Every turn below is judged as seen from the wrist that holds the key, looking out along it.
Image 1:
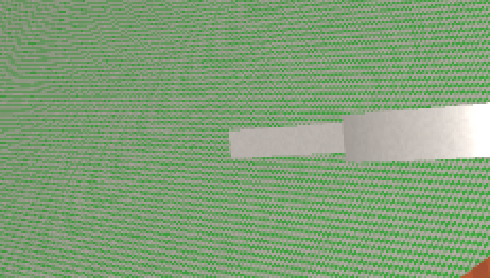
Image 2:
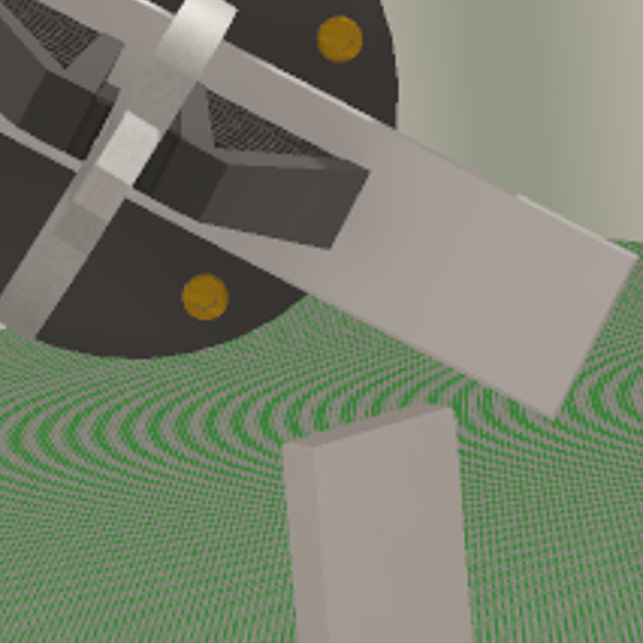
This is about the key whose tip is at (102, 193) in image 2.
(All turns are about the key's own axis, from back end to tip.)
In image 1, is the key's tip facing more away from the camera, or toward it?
away
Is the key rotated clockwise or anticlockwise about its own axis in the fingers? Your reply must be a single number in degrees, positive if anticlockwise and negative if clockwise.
4
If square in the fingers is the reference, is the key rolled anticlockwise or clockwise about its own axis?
anticlockwise
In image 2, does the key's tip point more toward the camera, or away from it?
toward
